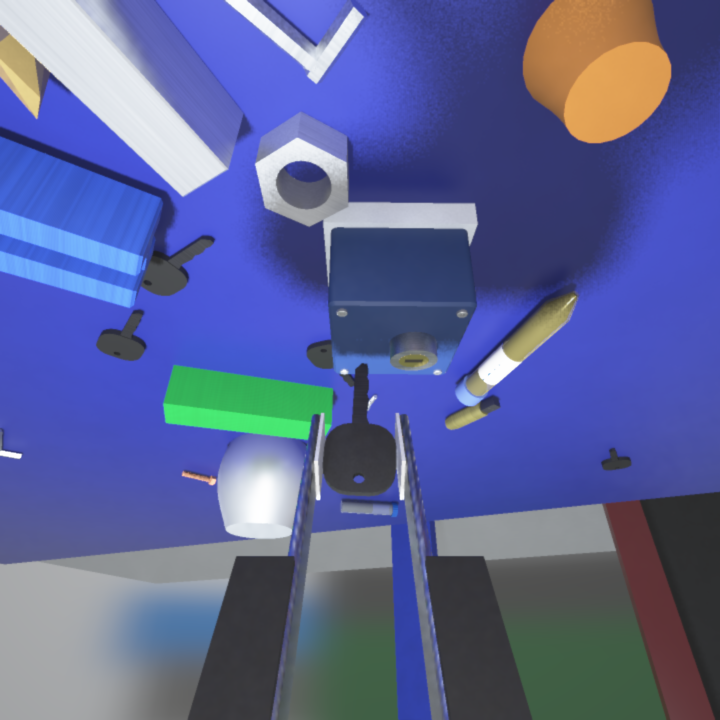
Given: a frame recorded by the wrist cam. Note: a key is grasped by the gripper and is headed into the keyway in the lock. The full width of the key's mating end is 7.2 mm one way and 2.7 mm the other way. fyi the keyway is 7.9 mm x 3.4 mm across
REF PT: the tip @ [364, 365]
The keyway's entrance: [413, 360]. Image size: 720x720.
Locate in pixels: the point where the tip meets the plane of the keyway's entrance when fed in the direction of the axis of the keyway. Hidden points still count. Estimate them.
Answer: [364, 345]

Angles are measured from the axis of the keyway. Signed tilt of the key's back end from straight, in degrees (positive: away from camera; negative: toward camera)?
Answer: -10.1°

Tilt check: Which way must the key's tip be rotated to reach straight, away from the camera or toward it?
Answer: The tip must be rotated 10.1° toward the camera.

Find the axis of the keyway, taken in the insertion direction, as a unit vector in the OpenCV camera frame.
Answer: [0.00, -0.90, 0.43]

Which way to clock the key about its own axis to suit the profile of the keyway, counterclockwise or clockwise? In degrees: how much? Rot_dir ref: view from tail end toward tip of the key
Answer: 0.9° clockwise

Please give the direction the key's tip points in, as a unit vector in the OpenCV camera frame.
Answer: [0.05, -0.81, 0.58]

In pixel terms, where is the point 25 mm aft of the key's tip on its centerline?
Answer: [361, 420]

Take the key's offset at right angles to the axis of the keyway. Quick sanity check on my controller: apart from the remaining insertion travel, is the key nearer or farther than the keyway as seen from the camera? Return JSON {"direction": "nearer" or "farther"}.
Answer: {"direction": "nearer"}

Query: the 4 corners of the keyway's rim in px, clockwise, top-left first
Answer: [405, 359], [423, 359], [422, 362], [404, 362]

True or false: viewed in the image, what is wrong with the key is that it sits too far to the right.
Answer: False

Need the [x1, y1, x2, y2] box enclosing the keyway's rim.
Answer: [404, 359, 423, 362]
